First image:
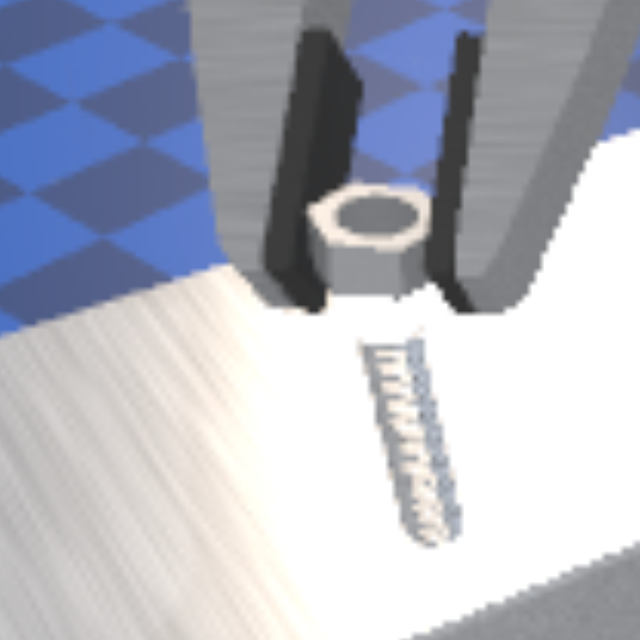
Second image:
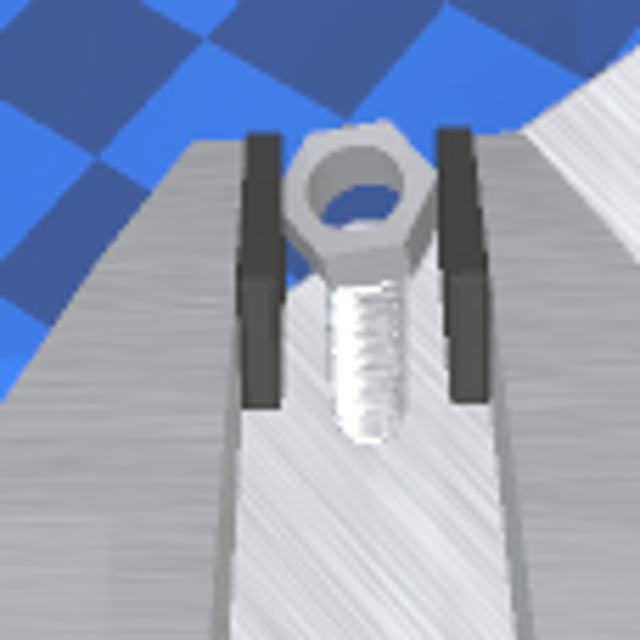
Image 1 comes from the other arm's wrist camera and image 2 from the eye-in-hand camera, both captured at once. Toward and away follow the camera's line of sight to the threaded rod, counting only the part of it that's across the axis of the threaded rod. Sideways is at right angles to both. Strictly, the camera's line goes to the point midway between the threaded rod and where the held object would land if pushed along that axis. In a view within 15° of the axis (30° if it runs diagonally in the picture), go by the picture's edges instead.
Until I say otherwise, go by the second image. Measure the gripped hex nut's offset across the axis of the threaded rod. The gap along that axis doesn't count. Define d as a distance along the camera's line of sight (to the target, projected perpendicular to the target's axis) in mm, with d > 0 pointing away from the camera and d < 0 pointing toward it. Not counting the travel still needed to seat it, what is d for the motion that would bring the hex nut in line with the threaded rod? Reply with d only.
0.9
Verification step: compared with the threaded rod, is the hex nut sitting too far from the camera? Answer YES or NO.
NO
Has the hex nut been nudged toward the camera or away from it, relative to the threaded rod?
Toward it
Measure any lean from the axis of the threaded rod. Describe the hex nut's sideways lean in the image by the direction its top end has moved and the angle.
Left, 8°
